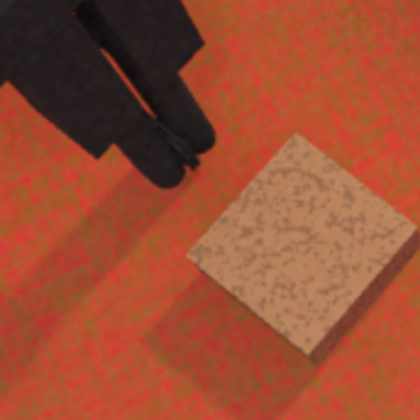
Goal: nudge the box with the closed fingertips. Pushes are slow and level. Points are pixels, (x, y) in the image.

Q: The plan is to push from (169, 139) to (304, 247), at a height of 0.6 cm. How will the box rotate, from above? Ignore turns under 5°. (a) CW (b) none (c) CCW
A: b
